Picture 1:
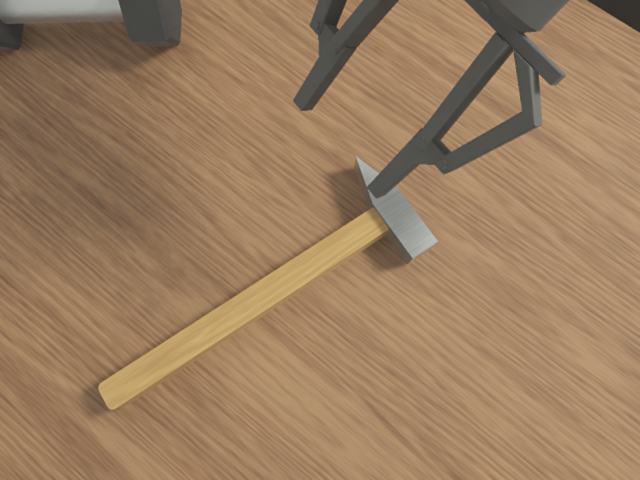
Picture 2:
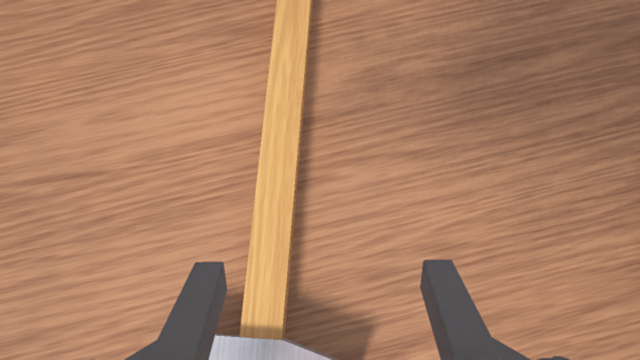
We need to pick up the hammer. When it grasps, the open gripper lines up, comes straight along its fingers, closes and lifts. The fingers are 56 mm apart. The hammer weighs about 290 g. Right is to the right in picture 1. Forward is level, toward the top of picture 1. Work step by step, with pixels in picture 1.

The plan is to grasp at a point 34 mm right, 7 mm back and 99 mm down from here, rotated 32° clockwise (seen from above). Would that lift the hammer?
Open fingertips: (375, 179) and (386, 251)
Their height above the table: 10 mm
Way in: a finger hits the hammer at (414, 245).
Answer: No.
